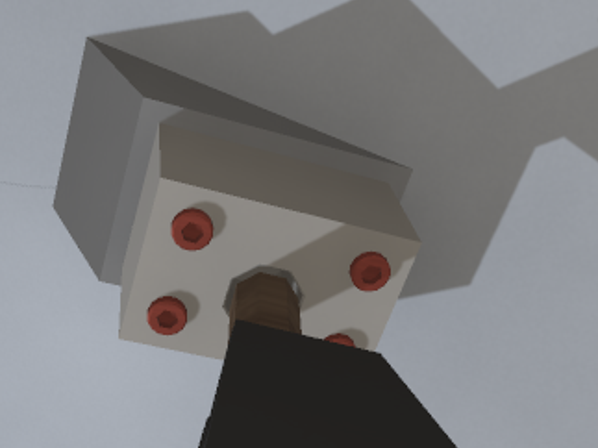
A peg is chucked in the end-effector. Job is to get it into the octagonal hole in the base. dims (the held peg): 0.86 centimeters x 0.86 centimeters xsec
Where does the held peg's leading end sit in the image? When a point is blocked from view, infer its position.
[264, 301]
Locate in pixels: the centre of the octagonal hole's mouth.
[263, 301]
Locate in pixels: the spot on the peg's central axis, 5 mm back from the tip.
[264, 318]
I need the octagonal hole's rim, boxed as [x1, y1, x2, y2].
[225, 267, 301, 333]
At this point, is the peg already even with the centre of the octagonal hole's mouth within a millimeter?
yes
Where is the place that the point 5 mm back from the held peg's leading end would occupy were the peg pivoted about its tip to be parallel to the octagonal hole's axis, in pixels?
[268, 319]
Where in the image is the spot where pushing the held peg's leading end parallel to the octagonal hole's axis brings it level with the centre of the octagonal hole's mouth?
[263, 299]
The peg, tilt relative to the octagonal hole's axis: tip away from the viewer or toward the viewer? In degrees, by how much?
3 deg away
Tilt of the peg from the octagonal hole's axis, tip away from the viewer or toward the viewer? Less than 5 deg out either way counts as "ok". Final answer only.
ok
